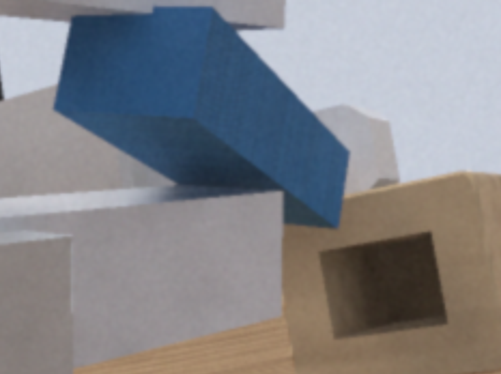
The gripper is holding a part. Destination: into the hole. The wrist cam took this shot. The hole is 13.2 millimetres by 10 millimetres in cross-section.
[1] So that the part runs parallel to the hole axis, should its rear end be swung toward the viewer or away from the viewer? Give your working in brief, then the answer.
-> Tip at [292, 186]
30 mm back along its center line: [181, 99]
If it were straight, that would be at [138, 182]
The difference has a component of 42.9 px toward the viewer
At about 10.2 px/mm, that's 42.9 / 10.2 = 4.2 mm
Its rear end leans asin(4.2 / 30) = 8° that way, so its tip points away from the viewer
Final answer: Away

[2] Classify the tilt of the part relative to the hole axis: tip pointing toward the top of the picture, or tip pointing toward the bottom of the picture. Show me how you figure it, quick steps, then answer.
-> Tip at [292, 186]
30 mm back along its center line: [181, 99]
If it were straight, that would be at [138, 182]
The difference has a component of 77.9 px toward the top of the picture
At about 11.97 px/mm, that's 77.9 / 11.97 = 6.5 mm
Its rear end leans asin(6.5 / 30) = 13° that way, so its tip points toward the bottom of the picture
Final answer: Down

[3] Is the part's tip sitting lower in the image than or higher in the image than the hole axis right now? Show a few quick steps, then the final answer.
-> Tip at [292, 186], hole at [381, 286]
Gap along the axis ≈ 4.4 mm
Pushed straight in, it lands at [308, 186]
Its miss has a component of 105.7 px toward the top of the picture
Scale that way ≈ 9.07 px/mm
Offset = 105.7 / 9.07 = 11.7 mm
Final answer: Higher

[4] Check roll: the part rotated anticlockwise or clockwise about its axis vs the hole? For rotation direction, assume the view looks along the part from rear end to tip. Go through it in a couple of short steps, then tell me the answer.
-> Across its tip, its midline runs from [286, 224] to [298, 148]
Matched to the hole, that would run from [296, 223] to [288, 149]
So it's rolled about 15° clockwise
Final answer: Clockwise

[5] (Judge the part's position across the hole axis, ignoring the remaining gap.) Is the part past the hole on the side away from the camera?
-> Yes

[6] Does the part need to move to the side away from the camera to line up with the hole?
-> No

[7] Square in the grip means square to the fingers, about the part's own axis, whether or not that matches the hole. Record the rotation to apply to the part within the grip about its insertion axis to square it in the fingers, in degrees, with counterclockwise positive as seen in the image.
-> +3°

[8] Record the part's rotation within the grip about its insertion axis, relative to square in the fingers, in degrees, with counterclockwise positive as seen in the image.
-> -3°

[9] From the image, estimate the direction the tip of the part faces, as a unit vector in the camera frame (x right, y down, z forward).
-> [0.36, 0.22, 0.91]

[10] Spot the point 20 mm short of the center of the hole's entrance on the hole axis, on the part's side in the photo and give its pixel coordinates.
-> [304, 302]

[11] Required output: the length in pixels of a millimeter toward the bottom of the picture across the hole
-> 9.2
